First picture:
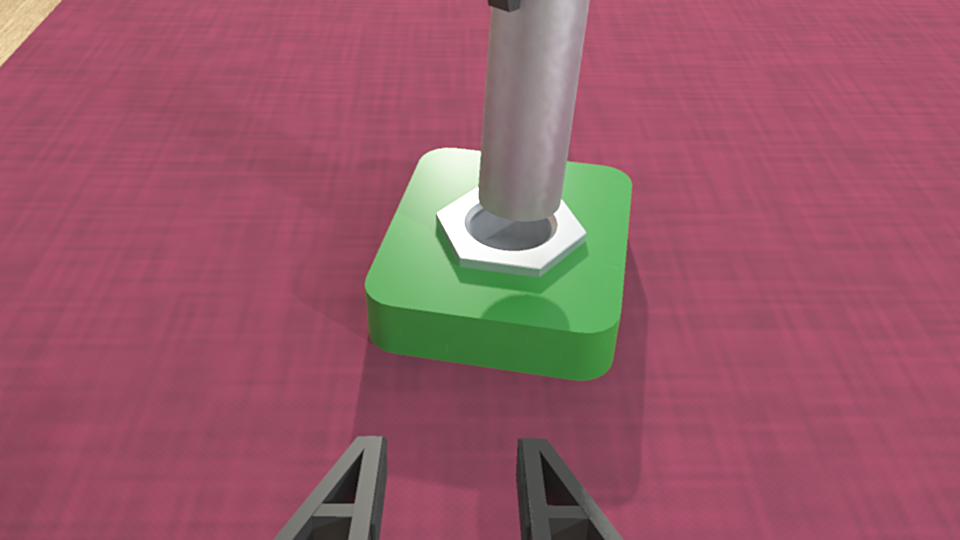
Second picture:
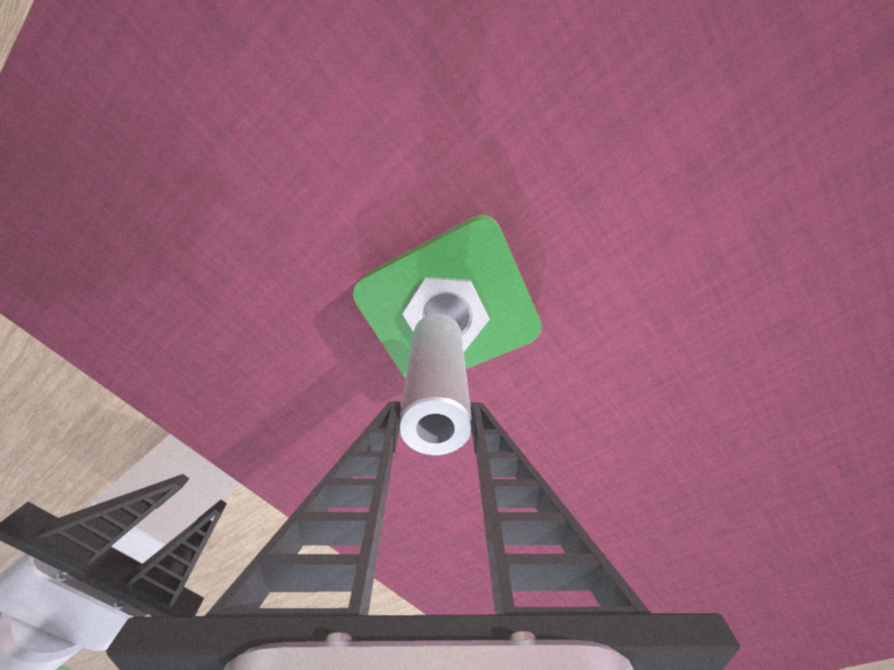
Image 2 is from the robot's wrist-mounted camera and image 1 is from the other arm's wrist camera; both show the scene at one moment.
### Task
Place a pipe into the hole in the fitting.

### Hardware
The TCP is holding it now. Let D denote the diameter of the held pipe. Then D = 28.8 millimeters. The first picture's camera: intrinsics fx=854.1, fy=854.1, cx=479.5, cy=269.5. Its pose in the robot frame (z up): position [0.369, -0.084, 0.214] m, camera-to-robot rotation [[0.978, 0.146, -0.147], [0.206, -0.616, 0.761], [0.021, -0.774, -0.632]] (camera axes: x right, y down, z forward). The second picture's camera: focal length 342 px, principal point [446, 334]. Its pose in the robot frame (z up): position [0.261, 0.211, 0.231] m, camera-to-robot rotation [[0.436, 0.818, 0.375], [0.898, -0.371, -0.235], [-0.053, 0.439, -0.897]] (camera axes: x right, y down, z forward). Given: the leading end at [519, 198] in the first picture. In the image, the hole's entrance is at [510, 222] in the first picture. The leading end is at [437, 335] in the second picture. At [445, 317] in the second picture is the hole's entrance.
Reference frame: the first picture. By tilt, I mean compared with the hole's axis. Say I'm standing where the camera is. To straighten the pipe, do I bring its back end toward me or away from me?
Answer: Toward
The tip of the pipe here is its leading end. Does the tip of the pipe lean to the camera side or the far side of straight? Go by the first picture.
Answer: It leans to the camera side, by 3°.
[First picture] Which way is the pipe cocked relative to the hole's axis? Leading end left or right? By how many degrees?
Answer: left, 2 deg
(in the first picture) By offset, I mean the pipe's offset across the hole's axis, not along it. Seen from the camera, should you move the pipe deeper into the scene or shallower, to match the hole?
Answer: Deeper
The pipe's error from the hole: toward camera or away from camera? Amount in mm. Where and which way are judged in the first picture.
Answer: Toward camera, 6.7 mm.
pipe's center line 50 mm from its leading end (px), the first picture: [533, 60]
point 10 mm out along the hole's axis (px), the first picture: [511, 199]
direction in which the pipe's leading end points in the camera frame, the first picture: [-0.06, 0.81, 0.59]
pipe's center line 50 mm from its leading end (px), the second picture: [436, 383]
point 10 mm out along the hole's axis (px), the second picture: [444, 323]
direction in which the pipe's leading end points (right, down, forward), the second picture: [-0.02, -0.44, 0.90]
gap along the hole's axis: 15.2 mm
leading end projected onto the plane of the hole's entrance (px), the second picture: [439, 325]
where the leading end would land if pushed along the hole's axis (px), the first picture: [517, 233]
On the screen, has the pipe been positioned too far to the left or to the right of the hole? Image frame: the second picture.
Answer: It has been positioned too far to the left.
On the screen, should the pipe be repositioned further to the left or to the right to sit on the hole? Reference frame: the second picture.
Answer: It should be repositioned further to the right.
